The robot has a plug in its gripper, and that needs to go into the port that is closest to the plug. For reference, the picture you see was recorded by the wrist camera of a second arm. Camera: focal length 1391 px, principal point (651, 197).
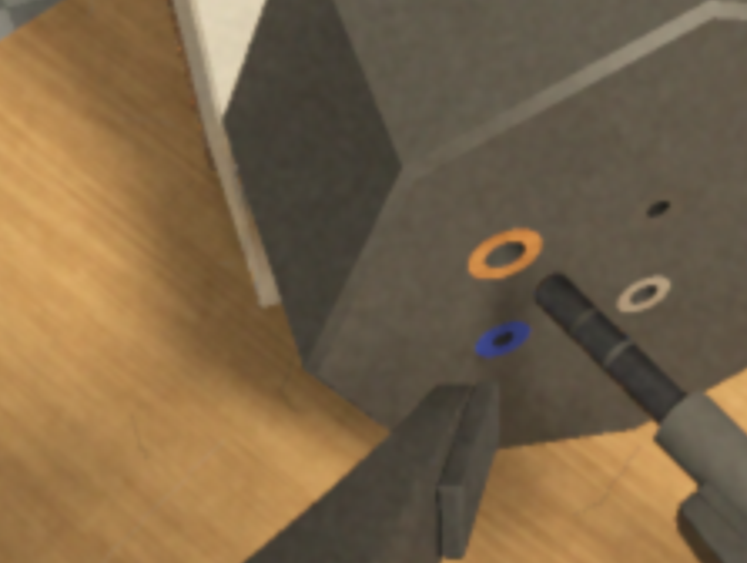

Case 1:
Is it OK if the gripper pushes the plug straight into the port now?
Not yet. Swing the plug's rear end 18.9° left and 4.8° to the near side, pivoting on its tip. Shift the plug 3.8 mm left and 0.5 mm to the far side. Then push it straight in.
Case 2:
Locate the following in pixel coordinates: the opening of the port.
(505, 254)
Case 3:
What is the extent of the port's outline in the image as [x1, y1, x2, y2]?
[484, 240, 526, 268]
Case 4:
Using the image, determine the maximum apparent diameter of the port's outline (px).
45 px
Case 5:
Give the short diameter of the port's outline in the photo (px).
23 px
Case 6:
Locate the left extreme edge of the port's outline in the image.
(484, 263)
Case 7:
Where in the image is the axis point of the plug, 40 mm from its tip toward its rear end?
(727, 464)
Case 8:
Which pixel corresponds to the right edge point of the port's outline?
(525, 245)
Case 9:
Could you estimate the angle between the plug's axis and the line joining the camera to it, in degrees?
66.4°
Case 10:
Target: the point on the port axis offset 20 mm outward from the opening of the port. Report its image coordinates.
(551, 357)
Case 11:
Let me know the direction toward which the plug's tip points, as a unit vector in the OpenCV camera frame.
[-0.68, -0.62, 0.39]
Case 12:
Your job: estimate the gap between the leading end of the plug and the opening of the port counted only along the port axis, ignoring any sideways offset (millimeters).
8.4 mm
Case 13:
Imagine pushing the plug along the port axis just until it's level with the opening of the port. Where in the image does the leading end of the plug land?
(526, 242)
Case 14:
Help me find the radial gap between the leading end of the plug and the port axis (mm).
3.8 mm
